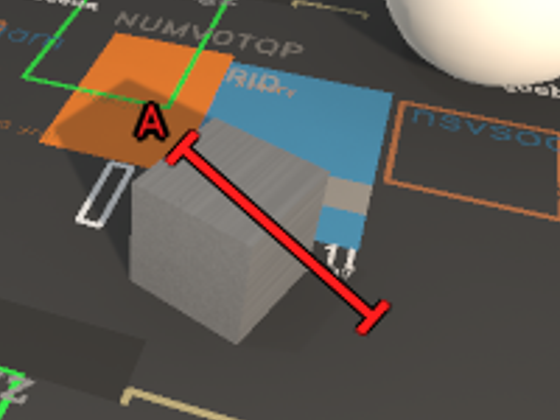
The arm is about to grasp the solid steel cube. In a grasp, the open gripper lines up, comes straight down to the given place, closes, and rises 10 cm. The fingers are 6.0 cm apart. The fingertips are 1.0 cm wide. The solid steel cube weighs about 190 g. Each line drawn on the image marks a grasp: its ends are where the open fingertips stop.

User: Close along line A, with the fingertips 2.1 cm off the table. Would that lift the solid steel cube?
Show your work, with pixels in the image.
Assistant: Open fingertips: (182, 147) and (373, 317)
Way in: clear.
The fingers overlap it by 0.8 cm from their tips.
Width at the pads: 3.0 cm
Once gripped, the pads press on it about 5° from head-on.
Weight: about 190 g
Center of mass: (225, 228), 0.3 cm horizontally from the middle of where it's gripped
The pads can hold that.
Answer: Yes
